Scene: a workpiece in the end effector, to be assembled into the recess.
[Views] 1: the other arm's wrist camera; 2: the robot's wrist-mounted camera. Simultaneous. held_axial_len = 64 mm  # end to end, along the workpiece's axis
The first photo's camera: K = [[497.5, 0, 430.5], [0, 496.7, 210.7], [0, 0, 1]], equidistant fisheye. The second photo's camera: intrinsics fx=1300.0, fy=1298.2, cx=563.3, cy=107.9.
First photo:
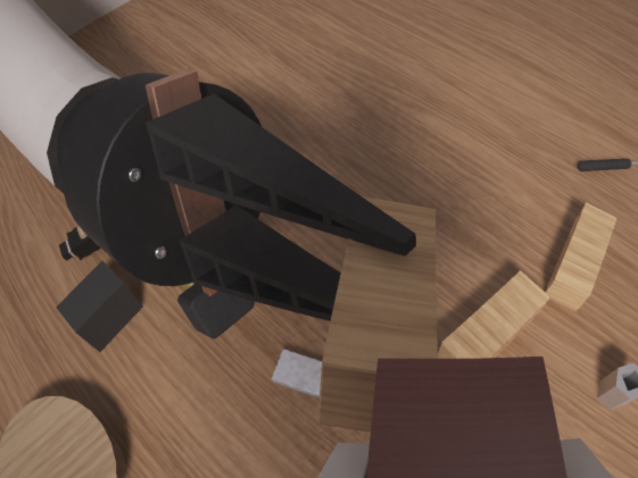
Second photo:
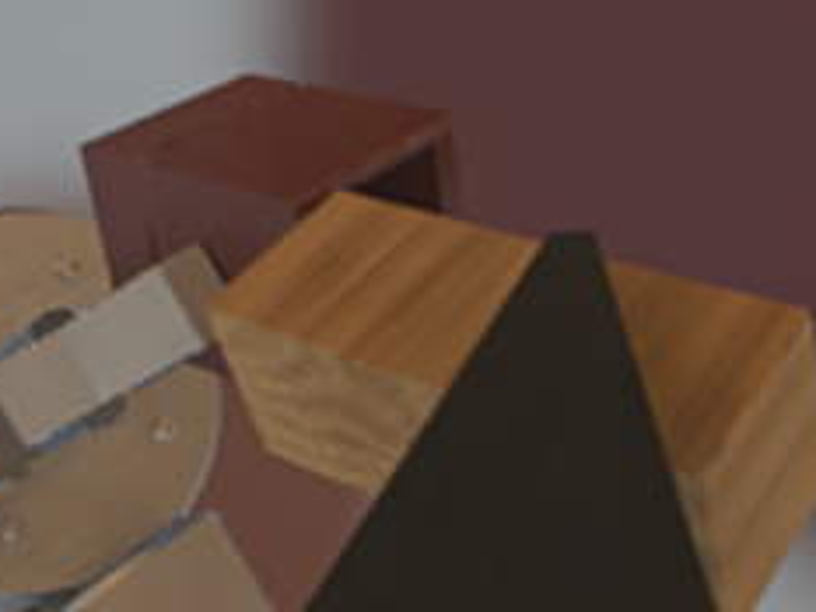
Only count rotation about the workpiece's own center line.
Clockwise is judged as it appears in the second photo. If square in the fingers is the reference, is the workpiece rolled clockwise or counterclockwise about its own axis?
counterclockwise

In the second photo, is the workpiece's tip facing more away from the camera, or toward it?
away
